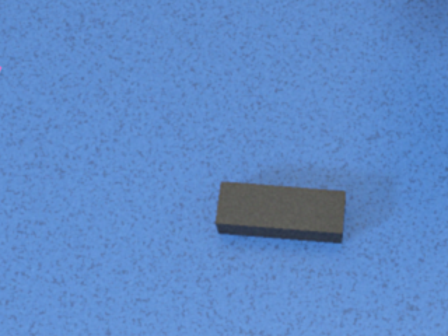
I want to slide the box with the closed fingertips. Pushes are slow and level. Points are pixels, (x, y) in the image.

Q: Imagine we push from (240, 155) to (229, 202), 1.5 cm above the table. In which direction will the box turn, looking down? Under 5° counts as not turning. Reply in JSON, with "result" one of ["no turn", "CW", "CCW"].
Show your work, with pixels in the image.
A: In the image, it goes mostly down.
The center of mass is at (281, 212).
The push's line passes left of the center of mass.
Pushing down, left of the center of mass, turns it counterclockwise.
Answer: {"result": "CCW"}
